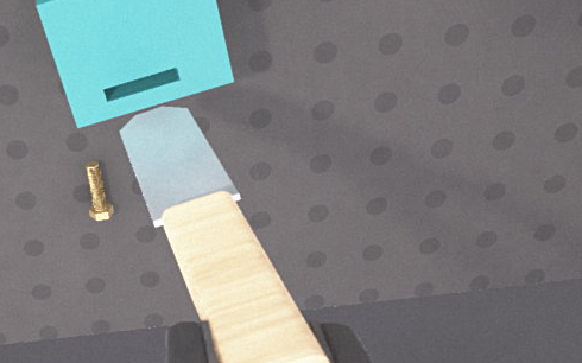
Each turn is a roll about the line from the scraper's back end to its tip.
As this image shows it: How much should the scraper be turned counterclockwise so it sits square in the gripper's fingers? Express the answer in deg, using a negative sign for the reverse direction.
-17.0

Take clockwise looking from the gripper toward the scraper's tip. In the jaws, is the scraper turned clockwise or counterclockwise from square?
counterclockwise

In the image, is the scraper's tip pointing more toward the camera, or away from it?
away
